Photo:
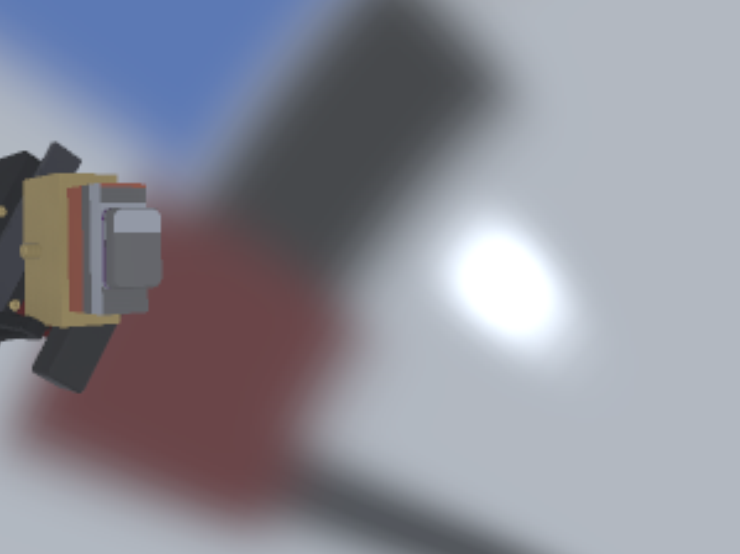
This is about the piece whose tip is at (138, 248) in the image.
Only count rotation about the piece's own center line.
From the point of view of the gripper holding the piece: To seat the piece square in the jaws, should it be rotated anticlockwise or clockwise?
anticlockwise
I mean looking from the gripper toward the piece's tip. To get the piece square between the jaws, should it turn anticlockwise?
yes
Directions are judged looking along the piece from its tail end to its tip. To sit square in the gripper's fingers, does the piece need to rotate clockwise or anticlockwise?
anticlockwise
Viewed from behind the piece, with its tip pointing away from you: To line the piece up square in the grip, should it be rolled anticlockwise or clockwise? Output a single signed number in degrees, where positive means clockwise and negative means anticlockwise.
-31
